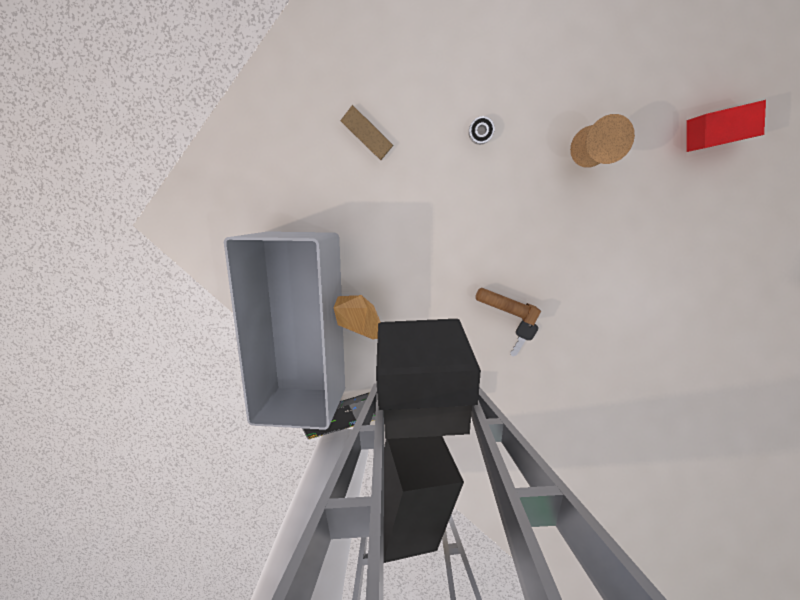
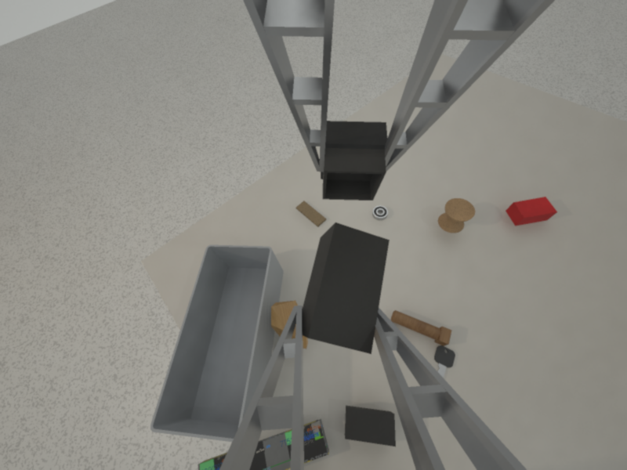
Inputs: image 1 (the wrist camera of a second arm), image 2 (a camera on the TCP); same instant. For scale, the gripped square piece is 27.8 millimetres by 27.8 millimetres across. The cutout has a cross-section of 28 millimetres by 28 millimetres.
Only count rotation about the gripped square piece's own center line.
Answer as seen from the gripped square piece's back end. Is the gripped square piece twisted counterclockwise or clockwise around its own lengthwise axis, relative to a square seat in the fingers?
Clockwise
